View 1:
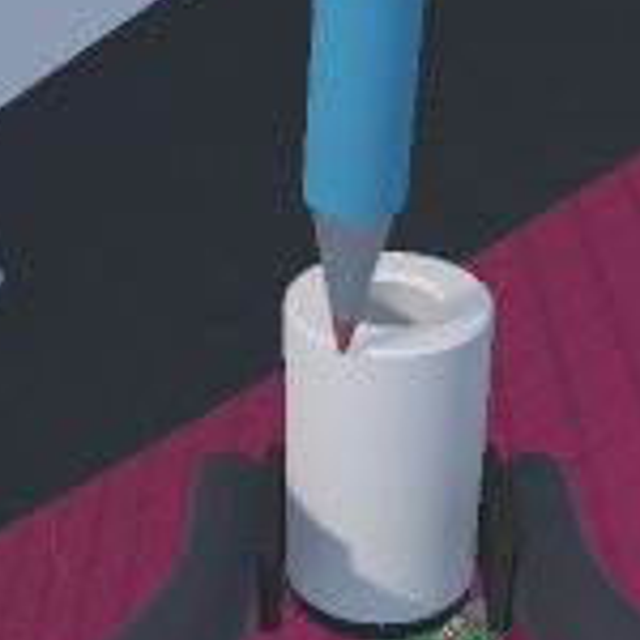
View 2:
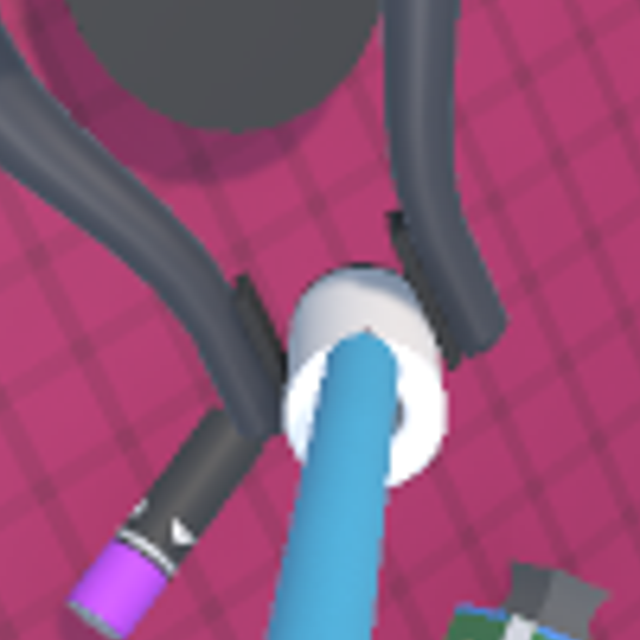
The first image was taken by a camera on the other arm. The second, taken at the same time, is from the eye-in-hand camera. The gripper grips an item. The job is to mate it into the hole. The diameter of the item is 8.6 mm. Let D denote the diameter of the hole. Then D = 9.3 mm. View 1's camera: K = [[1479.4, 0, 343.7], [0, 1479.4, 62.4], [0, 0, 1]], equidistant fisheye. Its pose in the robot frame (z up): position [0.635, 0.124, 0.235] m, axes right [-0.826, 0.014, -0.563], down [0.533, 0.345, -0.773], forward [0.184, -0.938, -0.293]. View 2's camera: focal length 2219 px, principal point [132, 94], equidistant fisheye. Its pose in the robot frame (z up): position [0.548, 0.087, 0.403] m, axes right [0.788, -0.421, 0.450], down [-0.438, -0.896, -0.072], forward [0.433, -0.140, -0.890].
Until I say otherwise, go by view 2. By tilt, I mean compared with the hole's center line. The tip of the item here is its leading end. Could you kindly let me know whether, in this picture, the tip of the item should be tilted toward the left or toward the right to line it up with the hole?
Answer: The tip should be tilted toward the left.

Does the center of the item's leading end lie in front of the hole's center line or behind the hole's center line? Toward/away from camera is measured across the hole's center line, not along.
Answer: in front

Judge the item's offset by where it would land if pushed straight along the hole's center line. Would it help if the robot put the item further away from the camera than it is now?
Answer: Yes

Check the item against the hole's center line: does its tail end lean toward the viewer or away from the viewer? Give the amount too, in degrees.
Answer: toward, 1 degree

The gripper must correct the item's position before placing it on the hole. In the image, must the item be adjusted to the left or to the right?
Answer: To the left

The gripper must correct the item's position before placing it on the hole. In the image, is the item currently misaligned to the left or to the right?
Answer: To the right
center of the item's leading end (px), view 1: [342, 351]
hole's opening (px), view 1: [389, 298]
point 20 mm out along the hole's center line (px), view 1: [396, 101]
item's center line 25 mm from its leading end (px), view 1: [362, 91]
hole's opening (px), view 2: [365, 416]
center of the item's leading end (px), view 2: [367, 331]
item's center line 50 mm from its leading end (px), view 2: [345, 474]
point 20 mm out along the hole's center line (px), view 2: [367, 475]
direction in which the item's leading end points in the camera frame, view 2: [0.14, -0.18, 0.97]
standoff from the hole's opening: 0.2 mm
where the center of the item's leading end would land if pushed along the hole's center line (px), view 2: [367, 330]
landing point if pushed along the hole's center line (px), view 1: [342, 353]

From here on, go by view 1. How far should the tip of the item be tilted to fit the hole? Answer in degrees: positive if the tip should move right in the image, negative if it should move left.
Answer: +3°

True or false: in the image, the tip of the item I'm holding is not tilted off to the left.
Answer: False

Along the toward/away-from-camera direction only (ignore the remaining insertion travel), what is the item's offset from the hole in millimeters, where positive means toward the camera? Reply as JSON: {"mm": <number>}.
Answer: {"mm": 10.2}
